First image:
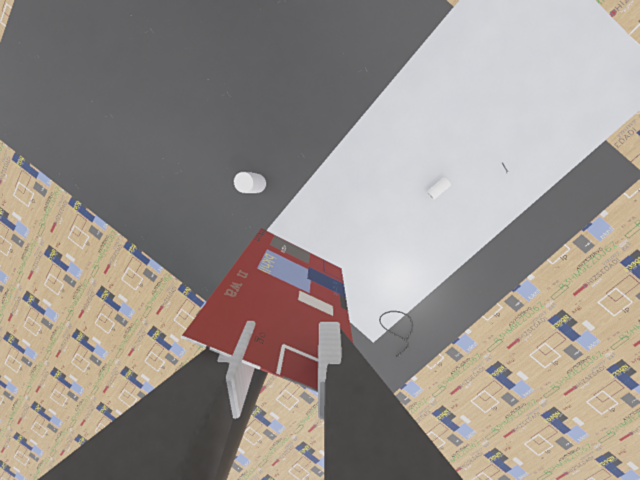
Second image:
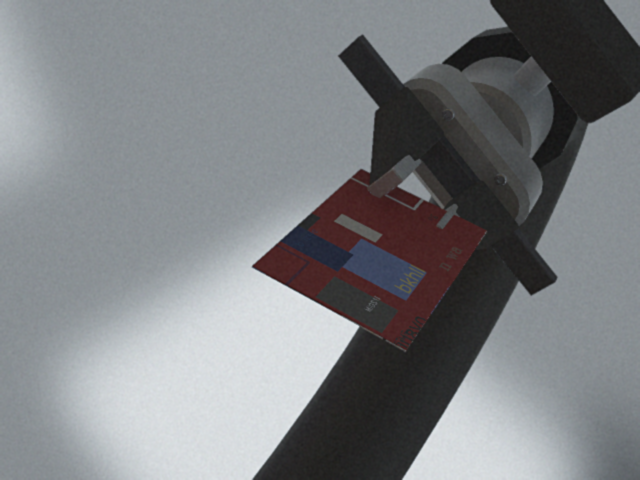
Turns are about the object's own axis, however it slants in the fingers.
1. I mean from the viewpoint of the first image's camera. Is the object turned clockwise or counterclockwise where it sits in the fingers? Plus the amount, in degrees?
28° clockwise
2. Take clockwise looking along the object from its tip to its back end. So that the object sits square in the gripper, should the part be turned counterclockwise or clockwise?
Clockwise
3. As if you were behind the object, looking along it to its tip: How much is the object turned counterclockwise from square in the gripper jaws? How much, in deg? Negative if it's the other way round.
-28
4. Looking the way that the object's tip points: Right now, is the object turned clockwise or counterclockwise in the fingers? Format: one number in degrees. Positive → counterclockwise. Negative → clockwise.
-28
